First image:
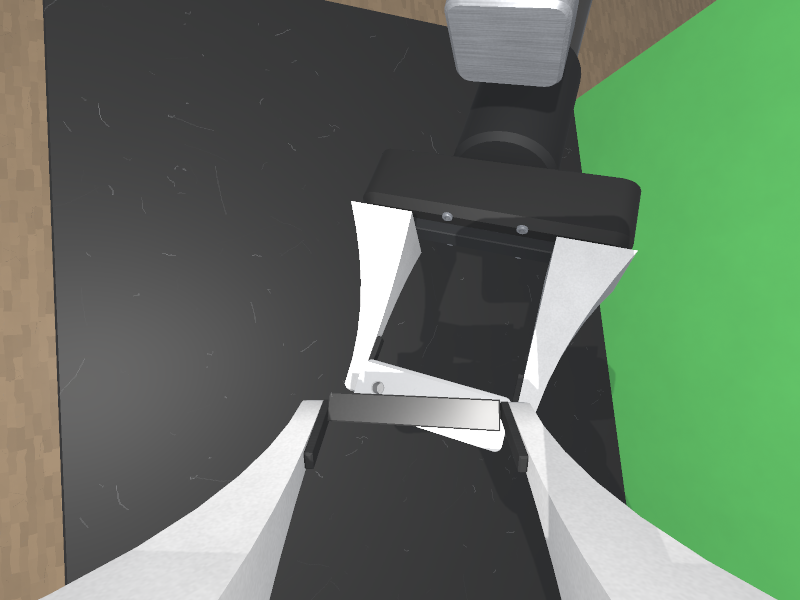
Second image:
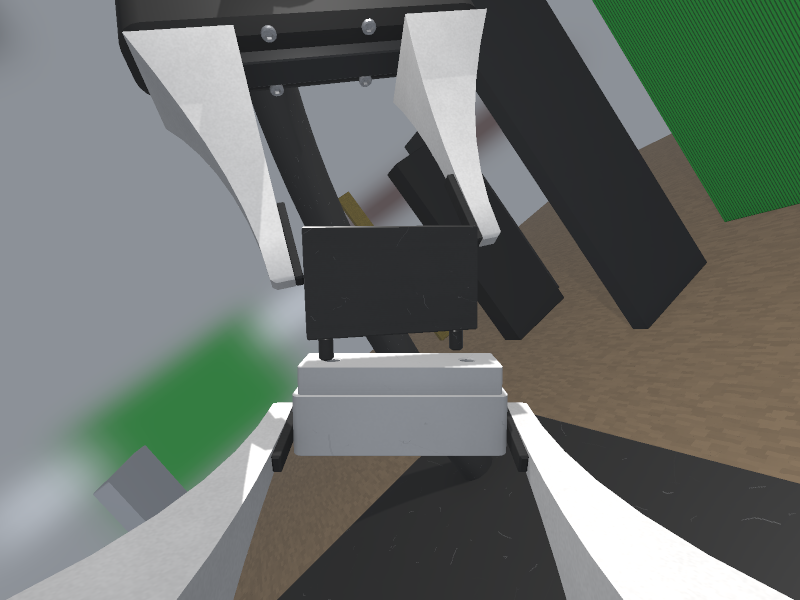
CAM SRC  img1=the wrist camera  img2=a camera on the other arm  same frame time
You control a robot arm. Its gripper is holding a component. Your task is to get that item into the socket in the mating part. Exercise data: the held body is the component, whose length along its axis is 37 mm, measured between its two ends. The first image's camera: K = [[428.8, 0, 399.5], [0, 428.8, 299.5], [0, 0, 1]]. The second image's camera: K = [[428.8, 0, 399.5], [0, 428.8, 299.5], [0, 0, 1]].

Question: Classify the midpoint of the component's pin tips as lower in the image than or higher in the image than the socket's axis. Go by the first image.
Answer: lower
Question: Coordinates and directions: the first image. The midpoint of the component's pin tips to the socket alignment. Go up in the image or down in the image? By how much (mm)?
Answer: up, 2.5 mm
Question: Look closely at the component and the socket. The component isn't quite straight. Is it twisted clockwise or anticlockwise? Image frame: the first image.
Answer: anticlockwise
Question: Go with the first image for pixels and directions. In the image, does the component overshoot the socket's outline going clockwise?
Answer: No.
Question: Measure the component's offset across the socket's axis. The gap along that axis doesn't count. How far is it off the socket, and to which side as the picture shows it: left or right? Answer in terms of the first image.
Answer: 1.2 mm to the right
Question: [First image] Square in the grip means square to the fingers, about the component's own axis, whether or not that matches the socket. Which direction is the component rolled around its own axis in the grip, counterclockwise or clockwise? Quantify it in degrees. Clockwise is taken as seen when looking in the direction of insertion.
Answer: clockwise, 2.2 degrees
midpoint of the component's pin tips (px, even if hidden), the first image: (429, 409)
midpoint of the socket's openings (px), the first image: (426, 402)
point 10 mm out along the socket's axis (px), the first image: (421, 402)
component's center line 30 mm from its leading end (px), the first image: (414, 410)
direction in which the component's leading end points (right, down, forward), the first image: [0.21, 0.24, 0.95]
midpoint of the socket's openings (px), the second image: (400, 359)
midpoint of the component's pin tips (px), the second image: (393, 354)
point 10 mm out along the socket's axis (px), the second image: (400, 325)
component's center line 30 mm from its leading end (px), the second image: (391, 250)
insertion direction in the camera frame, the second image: [0.00, 0.99, 0.11]
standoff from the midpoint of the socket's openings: 1.0 mm
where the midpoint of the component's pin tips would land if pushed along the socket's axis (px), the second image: (393, 357)
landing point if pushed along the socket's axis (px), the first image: (429, 409)
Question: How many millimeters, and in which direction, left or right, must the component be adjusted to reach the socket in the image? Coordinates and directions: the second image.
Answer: 1.8 mm, right
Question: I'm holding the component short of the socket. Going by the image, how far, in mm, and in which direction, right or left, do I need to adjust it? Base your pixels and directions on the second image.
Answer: 1.8 mm, right
